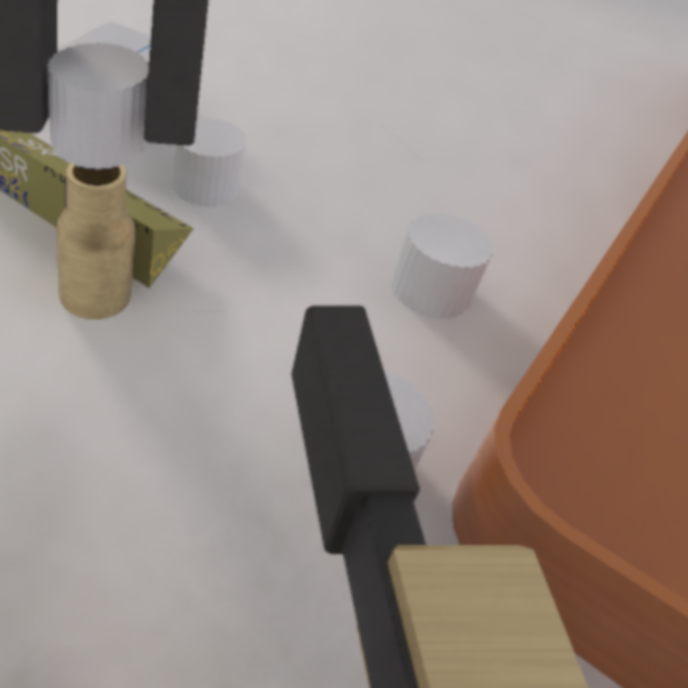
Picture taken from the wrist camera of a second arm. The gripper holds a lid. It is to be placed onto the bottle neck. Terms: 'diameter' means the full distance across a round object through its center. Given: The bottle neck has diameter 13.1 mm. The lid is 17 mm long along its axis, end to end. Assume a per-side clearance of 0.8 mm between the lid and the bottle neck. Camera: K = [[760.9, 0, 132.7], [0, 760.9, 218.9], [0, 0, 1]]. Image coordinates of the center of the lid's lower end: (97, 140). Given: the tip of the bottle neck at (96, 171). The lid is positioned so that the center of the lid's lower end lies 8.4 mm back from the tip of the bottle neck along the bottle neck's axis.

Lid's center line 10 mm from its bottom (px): (98, 98)
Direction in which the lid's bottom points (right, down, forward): [-0.04, 0.77, 0.64]
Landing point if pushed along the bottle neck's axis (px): (97, 173)
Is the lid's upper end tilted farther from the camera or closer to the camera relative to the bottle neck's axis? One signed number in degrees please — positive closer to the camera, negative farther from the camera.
0
